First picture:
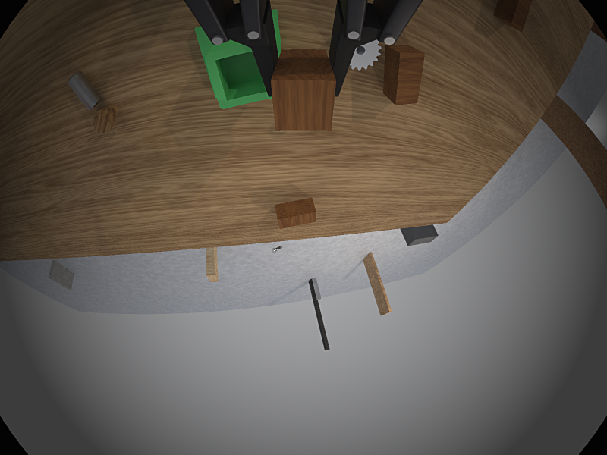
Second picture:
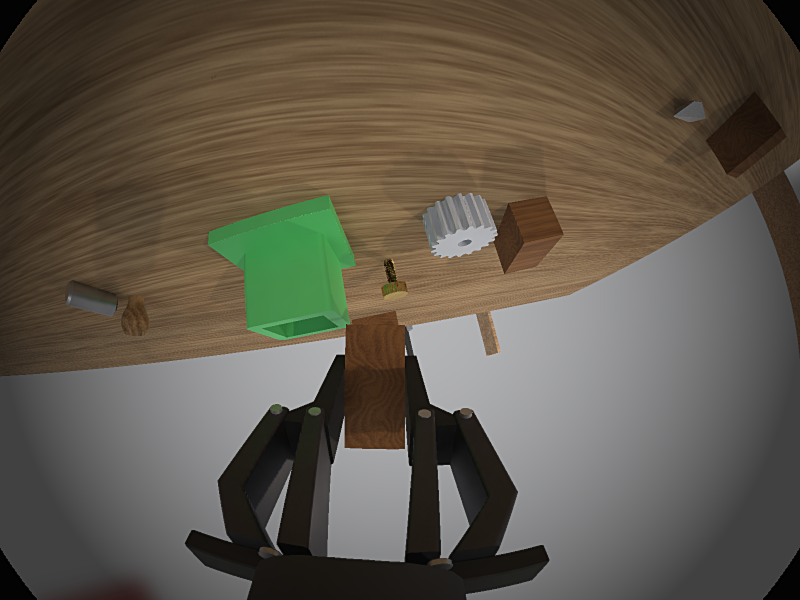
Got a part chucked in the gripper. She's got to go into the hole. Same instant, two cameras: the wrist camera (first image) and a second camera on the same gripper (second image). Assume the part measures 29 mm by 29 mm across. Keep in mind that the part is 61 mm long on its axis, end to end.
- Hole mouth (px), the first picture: (244, 75)
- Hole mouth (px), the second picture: (302, 327)
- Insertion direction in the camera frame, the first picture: [-0.21, -0.84, 0.50]
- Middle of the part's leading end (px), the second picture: (376, 329)
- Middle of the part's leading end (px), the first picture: (303, 67)
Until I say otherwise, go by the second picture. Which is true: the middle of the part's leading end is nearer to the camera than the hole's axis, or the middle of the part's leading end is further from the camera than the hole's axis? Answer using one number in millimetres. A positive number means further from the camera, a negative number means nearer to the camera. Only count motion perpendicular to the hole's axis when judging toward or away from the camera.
-9
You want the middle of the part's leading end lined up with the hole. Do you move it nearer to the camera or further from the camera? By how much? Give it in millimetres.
Further, 9 mm
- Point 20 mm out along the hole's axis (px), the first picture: (244, 84)
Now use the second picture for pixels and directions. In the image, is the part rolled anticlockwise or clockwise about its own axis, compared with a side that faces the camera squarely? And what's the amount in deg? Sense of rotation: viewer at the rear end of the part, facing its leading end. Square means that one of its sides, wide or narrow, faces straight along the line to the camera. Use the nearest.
Anticlockwise, 3 degrees
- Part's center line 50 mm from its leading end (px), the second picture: (376, 422)
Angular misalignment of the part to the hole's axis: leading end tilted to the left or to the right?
Right
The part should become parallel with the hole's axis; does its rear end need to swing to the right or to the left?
Right
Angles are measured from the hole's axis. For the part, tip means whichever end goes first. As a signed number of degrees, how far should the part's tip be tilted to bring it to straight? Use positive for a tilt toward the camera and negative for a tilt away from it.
-2°
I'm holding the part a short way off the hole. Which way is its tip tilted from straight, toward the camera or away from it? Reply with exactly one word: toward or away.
toward
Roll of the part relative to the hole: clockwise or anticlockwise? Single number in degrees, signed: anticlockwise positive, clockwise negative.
-3
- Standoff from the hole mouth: 9 mm
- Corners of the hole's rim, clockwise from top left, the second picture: (261, 328), (323, 315), (338, 326), (286, 337)
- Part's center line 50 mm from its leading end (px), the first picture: (303, 97)
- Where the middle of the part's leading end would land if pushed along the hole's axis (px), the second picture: (373, 312)
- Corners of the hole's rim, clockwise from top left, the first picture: (215, 60), (265, 49), (271, 90), (226, 100)
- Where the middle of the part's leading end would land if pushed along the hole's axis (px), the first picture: (300, 64)
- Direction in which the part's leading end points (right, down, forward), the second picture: [0.00, -0.97, 0.26]
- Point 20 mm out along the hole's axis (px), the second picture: (307, 362)
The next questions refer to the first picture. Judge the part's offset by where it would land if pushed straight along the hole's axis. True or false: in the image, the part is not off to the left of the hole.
True
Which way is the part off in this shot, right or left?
It's off to the right.
